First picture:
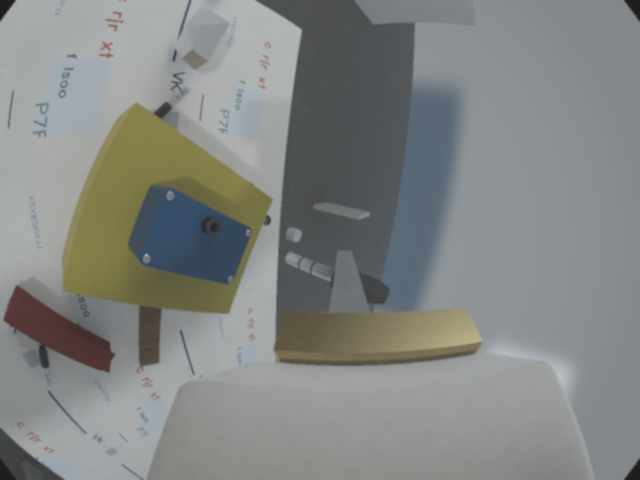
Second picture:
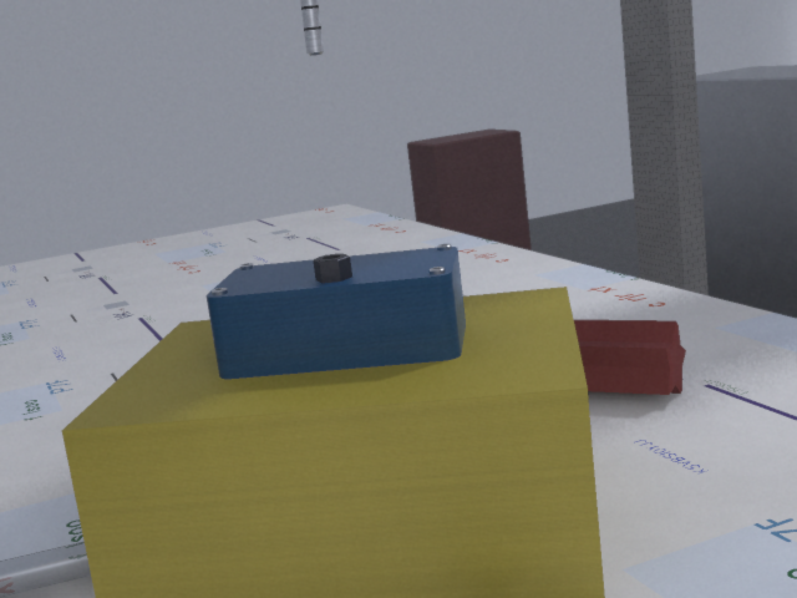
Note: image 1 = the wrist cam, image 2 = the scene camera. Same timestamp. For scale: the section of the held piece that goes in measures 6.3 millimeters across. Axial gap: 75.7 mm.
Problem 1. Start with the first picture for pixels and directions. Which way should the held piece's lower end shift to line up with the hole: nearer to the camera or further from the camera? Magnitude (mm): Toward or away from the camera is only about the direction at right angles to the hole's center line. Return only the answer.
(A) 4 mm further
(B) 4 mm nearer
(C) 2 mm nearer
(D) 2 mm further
A
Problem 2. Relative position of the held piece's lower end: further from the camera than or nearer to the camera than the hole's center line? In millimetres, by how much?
nearer, 4 mm
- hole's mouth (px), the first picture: (214, 227)
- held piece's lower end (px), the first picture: (288, 257)
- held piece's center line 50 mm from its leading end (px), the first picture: (375, 292)
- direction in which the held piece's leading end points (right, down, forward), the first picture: [-0.83, -0.28, 0.49]
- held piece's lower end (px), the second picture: (315, 55)
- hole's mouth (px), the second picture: (331, 257)
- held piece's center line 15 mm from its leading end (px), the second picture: (310, 13)
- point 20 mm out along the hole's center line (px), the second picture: (324, 205)
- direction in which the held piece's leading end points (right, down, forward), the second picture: [0.10, 0.97, 0.21]
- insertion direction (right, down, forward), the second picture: [0.12, 0.97, 0.23]
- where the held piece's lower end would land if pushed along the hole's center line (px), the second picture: (342, 256)
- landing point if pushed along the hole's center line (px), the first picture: (209, 225)
